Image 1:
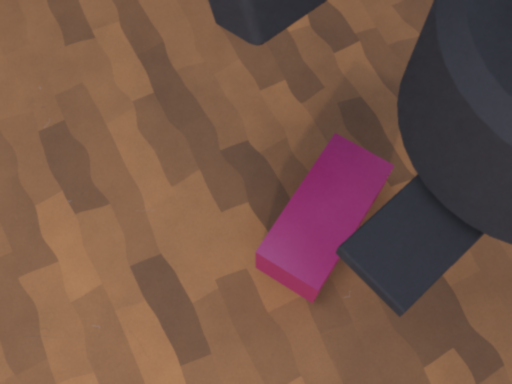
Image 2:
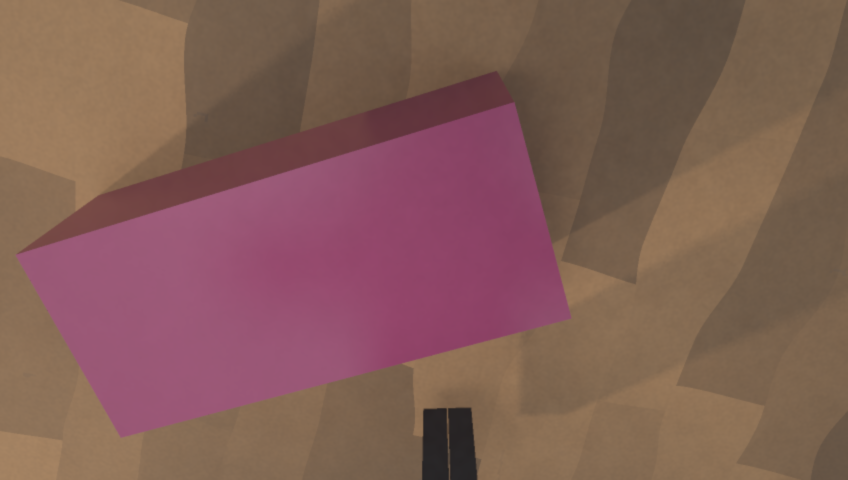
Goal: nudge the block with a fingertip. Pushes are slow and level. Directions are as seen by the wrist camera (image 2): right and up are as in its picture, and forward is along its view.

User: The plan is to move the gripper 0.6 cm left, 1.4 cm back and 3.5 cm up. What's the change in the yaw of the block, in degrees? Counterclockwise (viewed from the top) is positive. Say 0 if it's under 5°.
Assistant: 27

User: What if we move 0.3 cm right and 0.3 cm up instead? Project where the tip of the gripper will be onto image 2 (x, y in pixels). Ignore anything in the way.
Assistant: [468, 432]
